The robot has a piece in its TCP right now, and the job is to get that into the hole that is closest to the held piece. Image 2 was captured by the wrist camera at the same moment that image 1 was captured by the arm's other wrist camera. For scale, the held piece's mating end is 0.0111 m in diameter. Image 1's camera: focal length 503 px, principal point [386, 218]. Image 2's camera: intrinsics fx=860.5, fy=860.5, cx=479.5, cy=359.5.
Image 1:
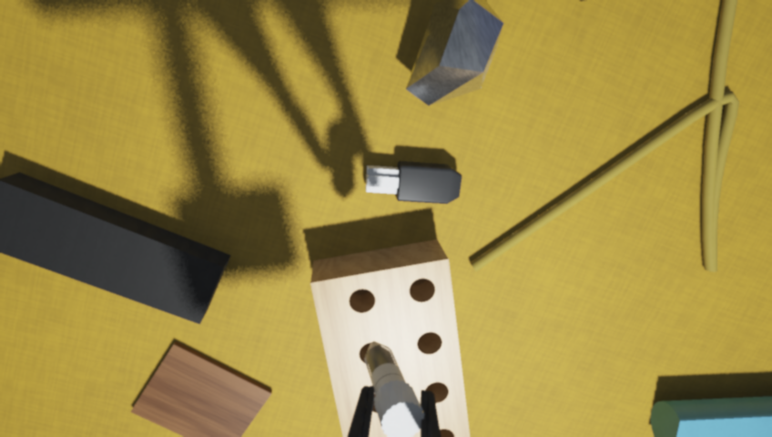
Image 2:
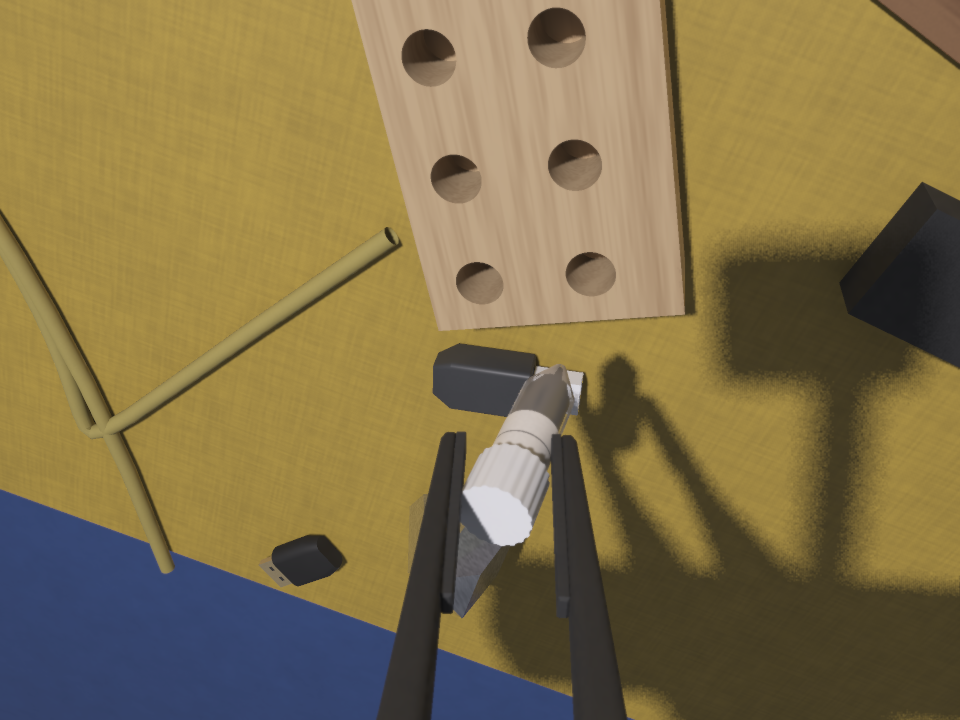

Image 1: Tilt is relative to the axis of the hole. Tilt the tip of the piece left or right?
Right
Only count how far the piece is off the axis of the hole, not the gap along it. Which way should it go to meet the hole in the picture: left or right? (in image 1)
Left
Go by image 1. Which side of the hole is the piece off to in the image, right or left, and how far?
Right, 3 mm
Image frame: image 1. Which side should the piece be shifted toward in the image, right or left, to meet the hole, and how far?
Left, 3 mm
